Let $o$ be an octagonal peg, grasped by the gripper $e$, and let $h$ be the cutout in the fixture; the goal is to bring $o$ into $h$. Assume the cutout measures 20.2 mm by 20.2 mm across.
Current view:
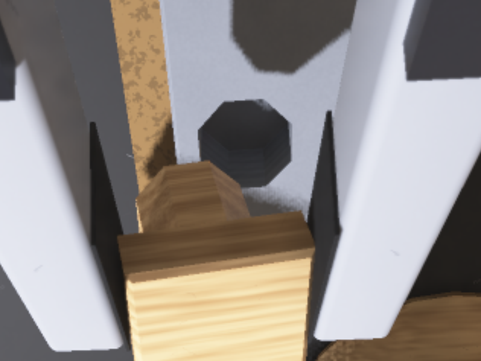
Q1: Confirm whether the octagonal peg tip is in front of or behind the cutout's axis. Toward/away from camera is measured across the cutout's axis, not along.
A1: In front
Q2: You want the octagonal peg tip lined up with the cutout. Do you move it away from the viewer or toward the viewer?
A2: Away
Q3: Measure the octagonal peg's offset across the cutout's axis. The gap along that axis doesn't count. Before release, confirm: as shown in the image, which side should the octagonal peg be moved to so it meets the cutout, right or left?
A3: Right
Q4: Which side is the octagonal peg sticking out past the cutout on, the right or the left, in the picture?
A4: left
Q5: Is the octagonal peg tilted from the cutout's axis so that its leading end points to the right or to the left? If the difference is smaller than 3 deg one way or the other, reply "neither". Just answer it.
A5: Left
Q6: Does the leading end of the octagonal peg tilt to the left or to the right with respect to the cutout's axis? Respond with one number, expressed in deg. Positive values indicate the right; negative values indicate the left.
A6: -11
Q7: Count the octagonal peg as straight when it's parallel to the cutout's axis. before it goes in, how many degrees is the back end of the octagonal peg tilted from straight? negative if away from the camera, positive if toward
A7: -2°
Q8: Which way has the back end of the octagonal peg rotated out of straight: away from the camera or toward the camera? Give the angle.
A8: Away from the camera, 2°
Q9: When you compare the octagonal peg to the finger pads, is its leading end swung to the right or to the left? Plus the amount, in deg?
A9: Left, 9 deg
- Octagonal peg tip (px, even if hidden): (188, 207)
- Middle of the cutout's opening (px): (245, 145)
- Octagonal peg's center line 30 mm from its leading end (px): (217, 313)
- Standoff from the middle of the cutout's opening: 31.5 mm
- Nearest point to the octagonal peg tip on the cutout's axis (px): (247, 231)
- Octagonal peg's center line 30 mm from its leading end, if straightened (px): (183, 310)
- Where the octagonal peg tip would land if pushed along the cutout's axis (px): (192, 123)
